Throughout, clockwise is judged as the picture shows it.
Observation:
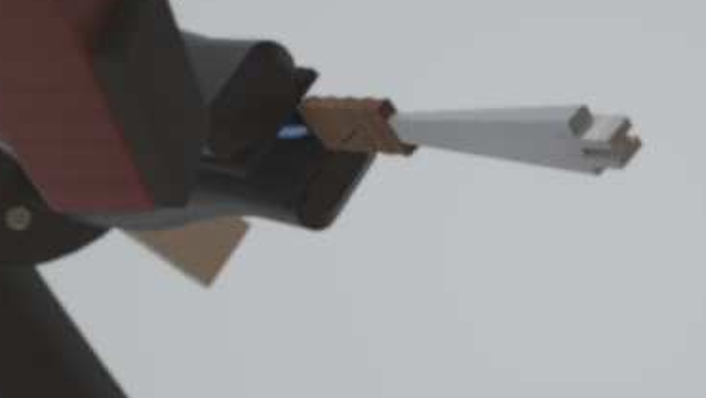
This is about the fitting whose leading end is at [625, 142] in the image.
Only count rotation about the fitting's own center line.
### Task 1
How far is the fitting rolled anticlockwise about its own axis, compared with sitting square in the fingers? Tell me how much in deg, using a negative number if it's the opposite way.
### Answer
-13
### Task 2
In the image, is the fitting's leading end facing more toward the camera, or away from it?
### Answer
toward
